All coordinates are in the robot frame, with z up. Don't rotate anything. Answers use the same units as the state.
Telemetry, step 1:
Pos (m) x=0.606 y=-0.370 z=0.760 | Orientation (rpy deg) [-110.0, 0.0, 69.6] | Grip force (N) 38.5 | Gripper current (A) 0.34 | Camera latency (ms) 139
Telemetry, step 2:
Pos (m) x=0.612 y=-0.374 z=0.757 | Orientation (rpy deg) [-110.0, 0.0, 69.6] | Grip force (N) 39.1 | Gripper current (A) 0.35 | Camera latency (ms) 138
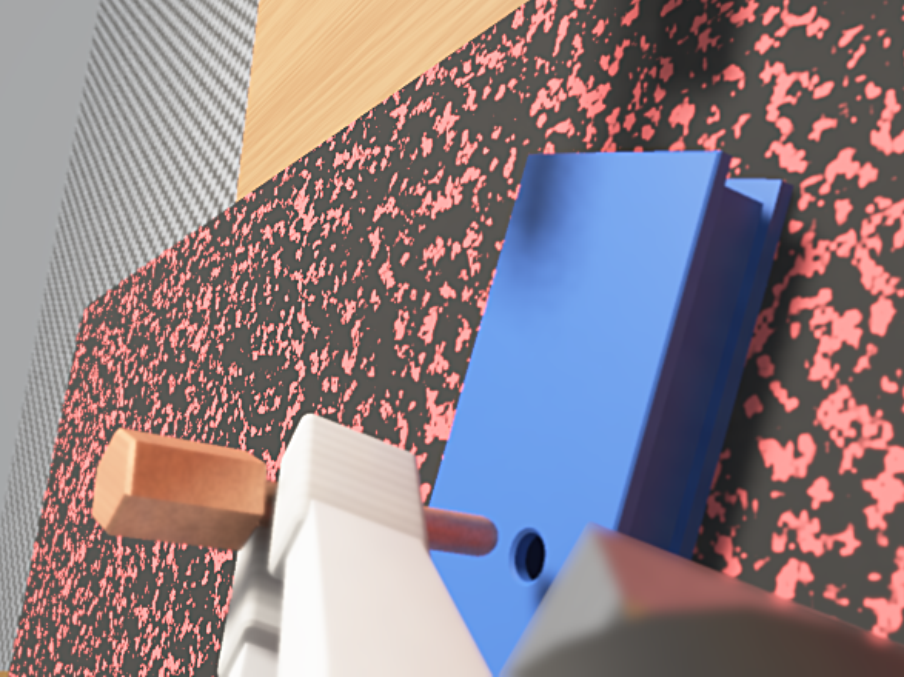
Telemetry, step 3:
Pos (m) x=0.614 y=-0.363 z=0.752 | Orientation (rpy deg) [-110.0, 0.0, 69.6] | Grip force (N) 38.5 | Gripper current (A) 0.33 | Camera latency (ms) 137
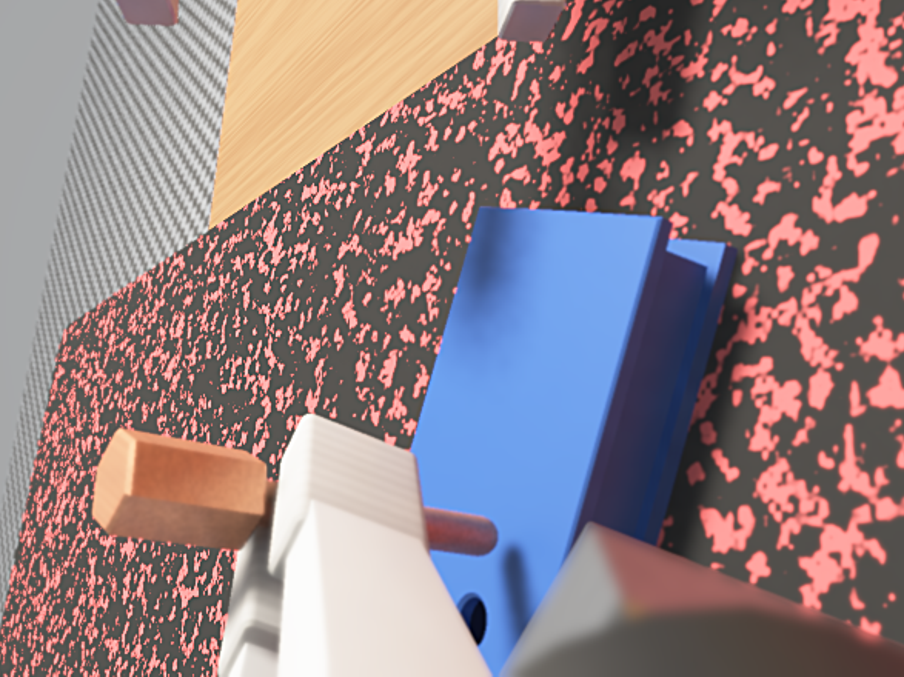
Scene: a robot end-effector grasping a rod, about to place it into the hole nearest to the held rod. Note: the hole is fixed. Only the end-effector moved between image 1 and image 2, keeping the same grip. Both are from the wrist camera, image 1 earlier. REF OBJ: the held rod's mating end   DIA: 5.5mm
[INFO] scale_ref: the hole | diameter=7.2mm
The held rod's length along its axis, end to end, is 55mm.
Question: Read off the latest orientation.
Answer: [-110.0, 0.0, 69.6]
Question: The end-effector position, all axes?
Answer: x=0.614 y=-0.363 z=0.752
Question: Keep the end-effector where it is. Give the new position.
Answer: x=0.614 y=-0.363 z=0.752
